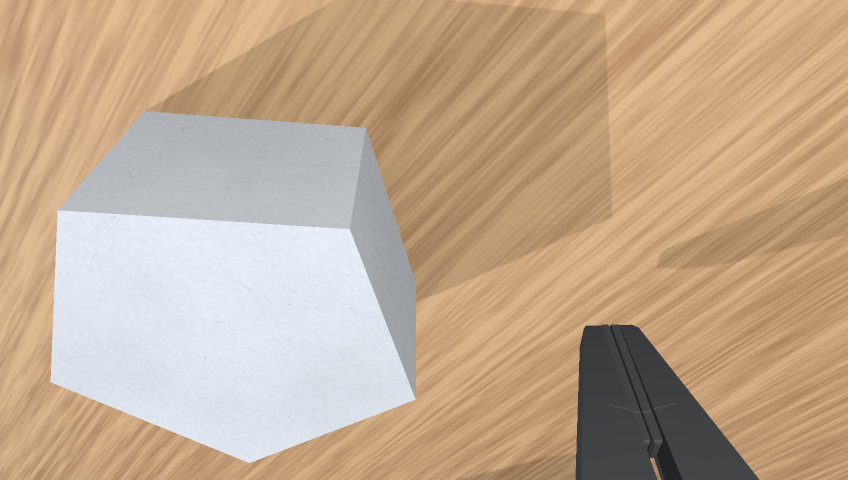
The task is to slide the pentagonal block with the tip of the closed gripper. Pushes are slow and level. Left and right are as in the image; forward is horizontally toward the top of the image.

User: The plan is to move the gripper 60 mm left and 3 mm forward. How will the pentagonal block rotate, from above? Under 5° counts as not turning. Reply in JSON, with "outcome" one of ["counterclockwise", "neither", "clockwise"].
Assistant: {"outcome": "clockwise"}
